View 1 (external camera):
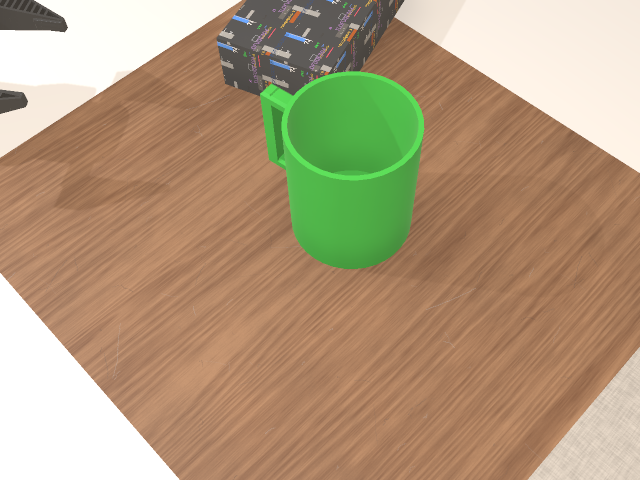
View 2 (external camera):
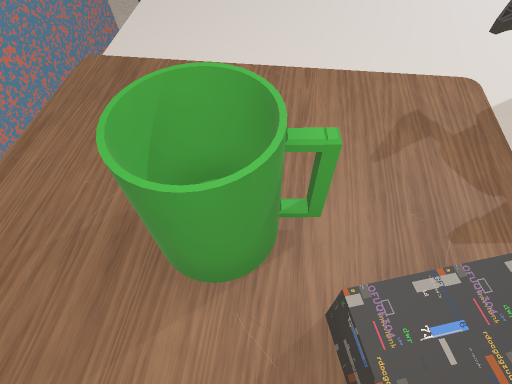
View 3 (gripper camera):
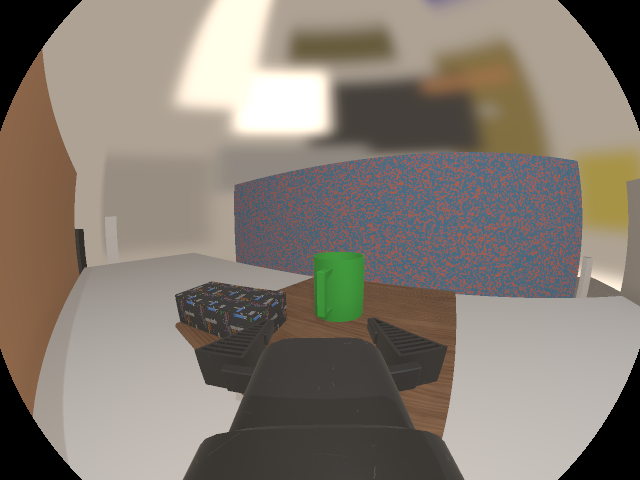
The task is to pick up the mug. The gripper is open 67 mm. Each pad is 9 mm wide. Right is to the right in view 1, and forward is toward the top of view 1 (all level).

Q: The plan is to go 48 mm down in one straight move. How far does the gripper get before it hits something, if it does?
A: All the way
